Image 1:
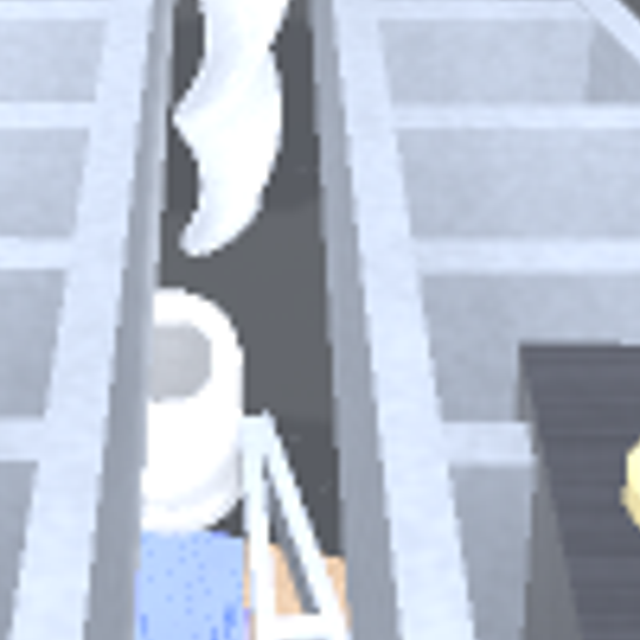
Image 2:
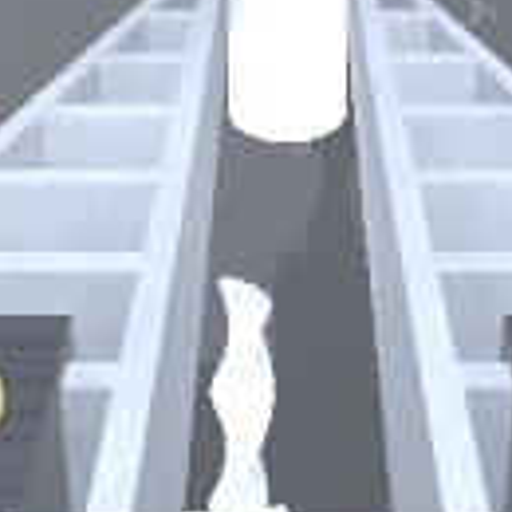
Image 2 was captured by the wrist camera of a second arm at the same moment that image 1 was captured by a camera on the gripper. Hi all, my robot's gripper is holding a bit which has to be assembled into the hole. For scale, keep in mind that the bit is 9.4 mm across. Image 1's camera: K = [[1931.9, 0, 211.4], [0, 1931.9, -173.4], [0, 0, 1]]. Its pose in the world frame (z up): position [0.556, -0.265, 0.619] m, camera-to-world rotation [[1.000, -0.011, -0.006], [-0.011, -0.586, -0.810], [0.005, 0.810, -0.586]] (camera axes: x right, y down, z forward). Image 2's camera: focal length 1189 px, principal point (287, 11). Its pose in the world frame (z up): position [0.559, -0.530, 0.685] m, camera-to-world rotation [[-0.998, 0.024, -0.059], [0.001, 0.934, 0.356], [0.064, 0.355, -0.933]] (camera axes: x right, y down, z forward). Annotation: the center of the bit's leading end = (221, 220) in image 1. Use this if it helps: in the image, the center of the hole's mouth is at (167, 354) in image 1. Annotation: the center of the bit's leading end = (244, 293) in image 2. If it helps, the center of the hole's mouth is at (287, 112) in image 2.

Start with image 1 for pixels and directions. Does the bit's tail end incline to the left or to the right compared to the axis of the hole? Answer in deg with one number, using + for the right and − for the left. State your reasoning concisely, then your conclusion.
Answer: Leading end at (221, 220)
30 mm back along its center line: (231, 36)
If it were straight, that would be at (218, 37)
The difference has a component of 12.9 px to the right
At about 12.18 px/mm, that's 12.9 / 12.18 = 1.1 mm
Its tail end leans asin(1.1 / 30) = 2° that way, so its leading end points to the left
Final answer: 2
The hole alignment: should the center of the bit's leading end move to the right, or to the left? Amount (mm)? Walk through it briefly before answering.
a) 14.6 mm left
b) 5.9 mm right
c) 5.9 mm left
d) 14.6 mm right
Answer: Leading end at (221, 220), hole at (167, 354)
Gap along the axis ≈ 29.0 mm
Pushed straight in, it lands at (223, 359)
Its miss has a component of 55.9 px to the right
Scale that way ≈ 9.5 px/mm
Offset = 55.9 / 9.5 = 5.9 mm
Final answer: c
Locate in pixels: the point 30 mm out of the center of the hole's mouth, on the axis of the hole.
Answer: (158, 210)
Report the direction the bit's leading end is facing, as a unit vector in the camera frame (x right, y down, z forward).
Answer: [-0.02, 0.66, 0.75]
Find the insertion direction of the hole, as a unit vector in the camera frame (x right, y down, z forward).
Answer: [0.01, 0.66, 0.75]
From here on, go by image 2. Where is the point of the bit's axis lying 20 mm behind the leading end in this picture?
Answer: (241, 400)
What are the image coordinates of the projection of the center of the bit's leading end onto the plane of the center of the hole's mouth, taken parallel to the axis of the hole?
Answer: (242, 116)
